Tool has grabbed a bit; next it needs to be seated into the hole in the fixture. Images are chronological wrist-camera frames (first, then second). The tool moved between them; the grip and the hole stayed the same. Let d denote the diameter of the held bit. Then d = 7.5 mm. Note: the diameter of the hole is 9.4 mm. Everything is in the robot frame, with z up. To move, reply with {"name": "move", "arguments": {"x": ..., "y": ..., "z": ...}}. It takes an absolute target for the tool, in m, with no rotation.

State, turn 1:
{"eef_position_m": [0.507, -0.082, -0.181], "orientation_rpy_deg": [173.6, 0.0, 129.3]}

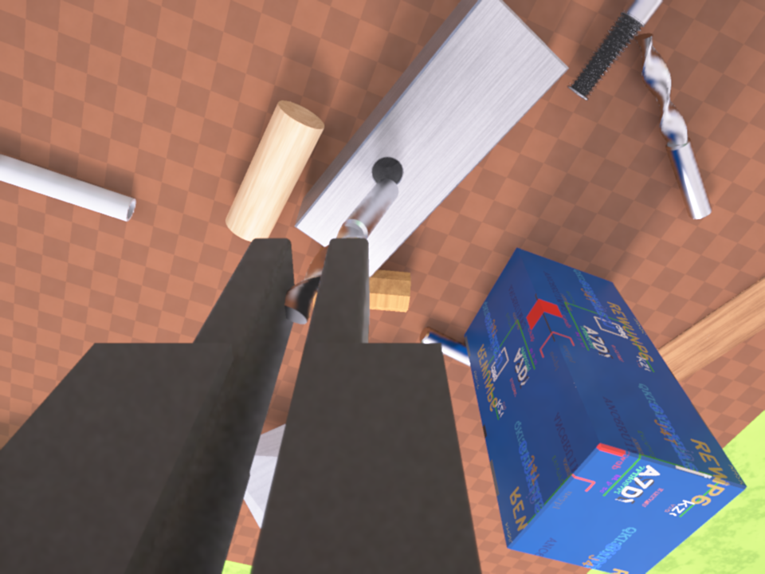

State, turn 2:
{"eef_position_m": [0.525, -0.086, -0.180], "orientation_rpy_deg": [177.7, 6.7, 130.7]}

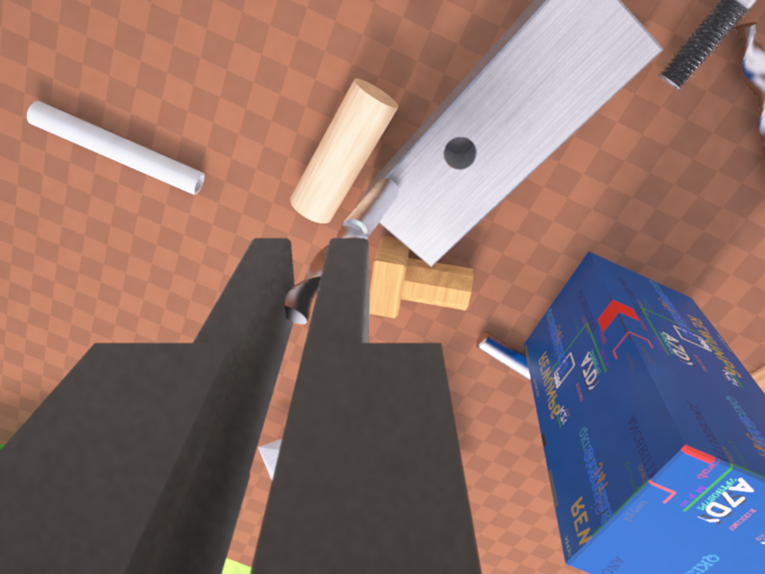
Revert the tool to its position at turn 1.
{"name": "move", "arguments": {"x": 0.507, "y": -0.082, "z": -0.181}}
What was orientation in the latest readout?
[177.7, 6.7, 130.7]
